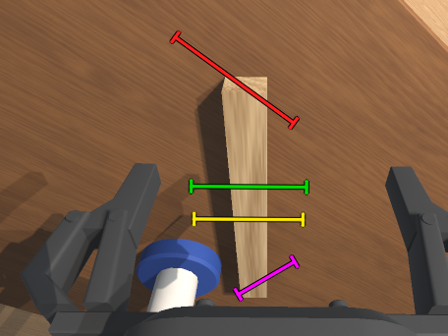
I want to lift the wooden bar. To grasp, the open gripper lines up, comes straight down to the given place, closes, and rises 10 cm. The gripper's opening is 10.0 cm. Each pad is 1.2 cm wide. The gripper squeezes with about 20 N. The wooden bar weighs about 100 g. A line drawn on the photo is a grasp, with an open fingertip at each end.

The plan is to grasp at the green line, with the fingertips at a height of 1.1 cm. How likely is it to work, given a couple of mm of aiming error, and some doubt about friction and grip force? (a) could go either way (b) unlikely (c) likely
c
